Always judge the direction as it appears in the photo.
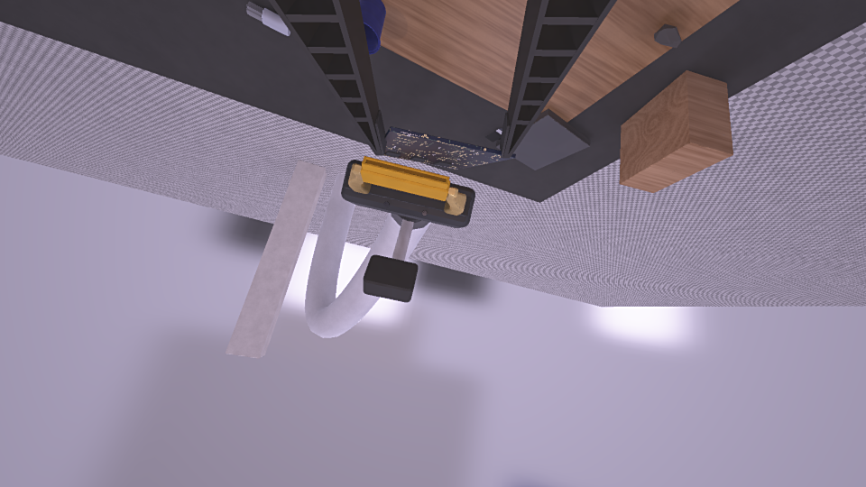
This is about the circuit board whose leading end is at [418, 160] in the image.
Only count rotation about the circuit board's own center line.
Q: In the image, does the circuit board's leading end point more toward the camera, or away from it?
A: away

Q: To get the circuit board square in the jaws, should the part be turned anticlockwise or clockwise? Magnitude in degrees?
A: 7.2 degrees anticlockwise
